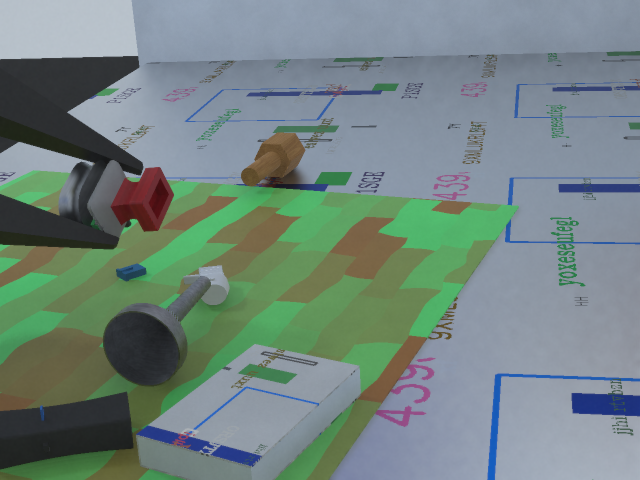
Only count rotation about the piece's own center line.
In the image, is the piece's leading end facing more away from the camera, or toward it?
Toward
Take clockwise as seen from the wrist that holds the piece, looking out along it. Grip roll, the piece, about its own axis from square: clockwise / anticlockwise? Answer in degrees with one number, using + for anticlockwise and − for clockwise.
16
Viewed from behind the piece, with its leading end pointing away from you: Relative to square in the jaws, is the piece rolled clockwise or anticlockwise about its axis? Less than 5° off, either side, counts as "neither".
Anticlockwise
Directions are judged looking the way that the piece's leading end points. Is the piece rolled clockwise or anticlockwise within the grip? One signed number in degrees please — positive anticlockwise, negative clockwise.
16
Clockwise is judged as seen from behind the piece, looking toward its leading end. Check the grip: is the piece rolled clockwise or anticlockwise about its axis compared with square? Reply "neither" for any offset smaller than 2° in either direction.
Anticlockwise
